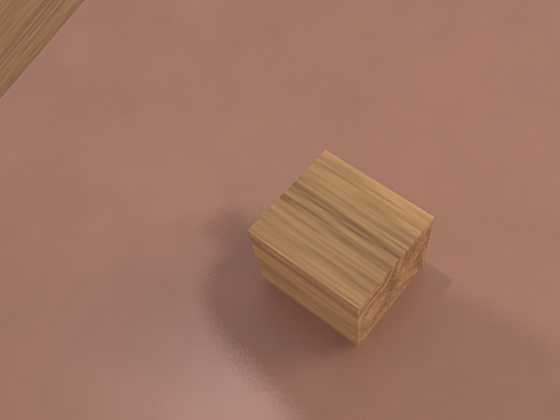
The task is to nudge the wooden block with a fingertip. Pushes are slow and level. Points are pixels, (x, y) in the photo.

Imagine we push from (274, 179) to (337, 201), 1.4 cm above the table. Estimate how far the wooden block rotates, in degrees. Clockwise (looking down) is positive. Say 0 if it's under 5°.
20
